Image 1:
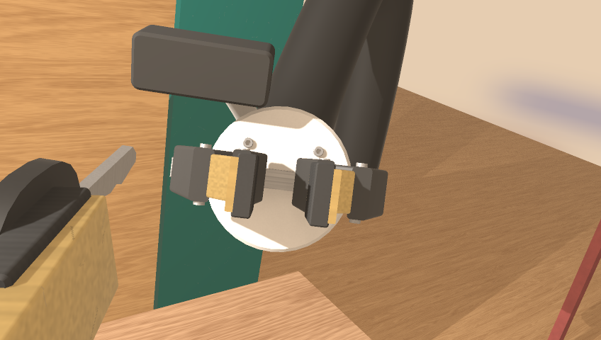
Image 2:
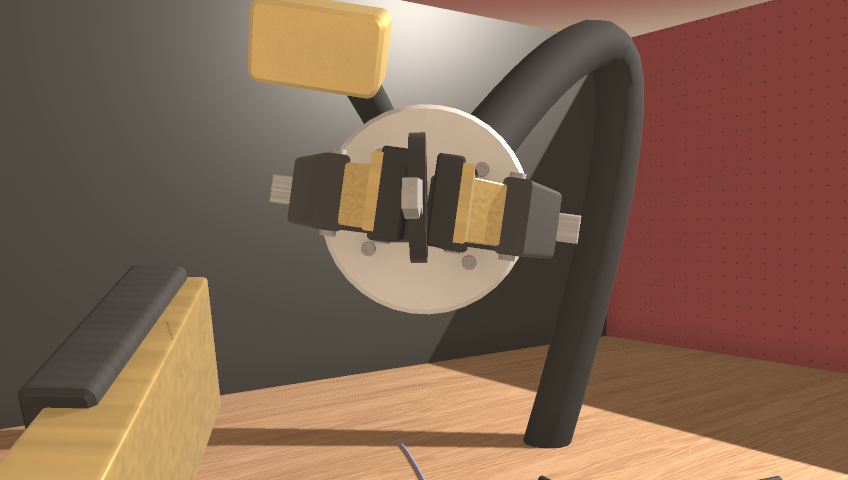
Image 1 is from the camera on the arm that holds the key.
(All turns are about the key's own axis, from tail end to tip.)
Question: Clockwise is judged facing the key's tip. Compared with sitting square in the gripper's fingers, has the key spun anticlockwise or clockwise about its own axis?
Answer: anticlockwise
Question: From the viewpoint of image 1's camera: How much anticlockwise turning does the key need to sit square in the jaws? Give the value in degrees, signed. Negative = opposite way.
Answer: +9
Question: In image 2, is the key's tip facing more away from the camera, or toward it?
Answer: toward
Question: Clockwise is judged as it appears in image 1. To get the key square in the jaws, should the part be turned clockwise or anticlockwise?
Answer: anticlockwise
